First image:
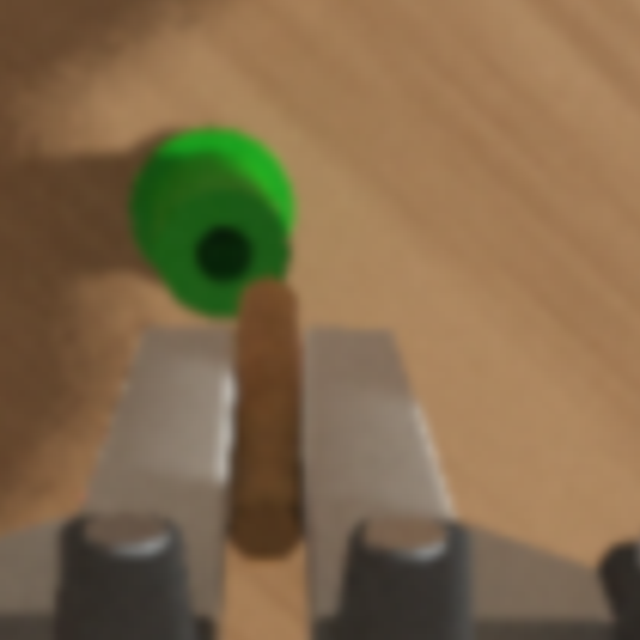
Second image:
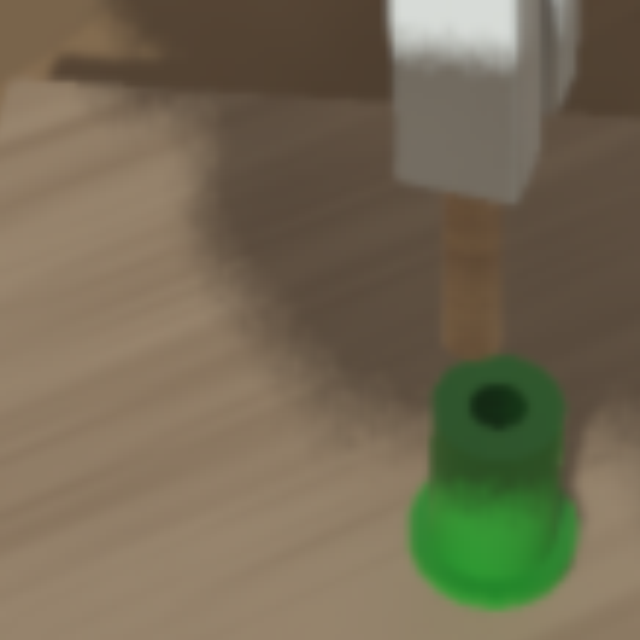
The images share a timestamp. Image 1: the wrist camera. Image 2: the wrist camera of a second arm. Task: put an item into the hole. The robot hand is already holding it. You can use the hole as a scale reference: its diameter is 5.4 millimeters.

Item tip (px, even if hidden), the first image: [269, 305]
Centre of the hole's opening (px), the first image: [224, 254]
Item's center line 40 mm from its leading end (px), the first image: [266, 482]
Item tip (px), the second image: [472, 343]
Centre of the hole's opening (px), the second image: [498, 405]
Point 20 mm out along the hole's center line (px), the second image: [504, 257]
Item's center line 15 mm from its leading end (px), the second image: [472, 214]
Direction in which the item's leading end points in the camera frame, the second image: [0.02, 0.84, 0.54]
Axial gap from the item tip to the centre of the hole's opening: 12 mm
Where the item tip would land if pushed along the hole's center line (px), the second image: [469, 427]
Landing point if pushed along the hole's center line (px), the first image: [258, 272]
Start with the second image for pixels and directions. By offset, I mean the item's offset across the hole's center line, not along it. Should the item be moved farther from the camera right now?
Yes
